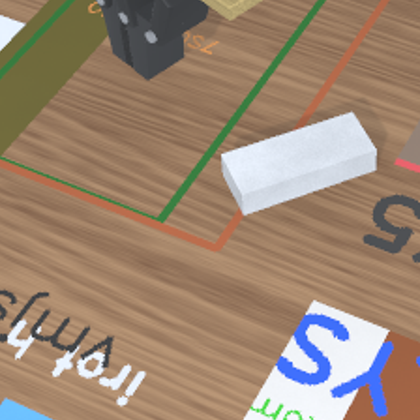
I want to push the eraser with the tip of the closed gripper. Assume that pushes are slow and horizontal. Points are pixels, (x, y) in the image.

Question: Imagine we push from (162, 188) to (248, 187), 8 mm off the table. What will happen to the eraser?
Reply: It slides, and turns counterclockwise by about 20° (seen from above).

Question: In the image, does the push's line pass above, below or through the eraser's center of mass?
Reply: Below it

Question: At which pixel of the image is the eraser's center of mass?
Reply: (299, 162)

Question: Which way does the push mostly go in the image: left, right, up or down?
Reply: right
